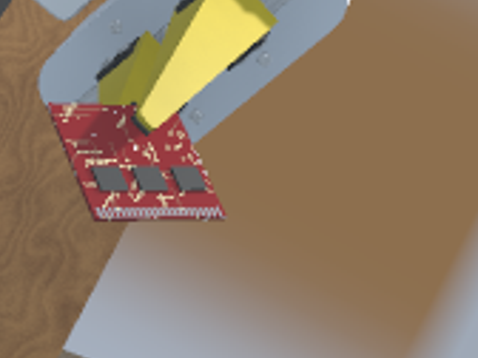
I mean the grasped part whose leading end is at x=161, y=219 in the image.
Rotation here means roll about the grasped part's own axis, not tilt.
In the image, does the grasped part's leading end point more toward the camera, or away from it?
toward
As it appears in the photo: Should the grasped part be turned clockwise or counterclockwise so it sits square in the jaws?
clockwise
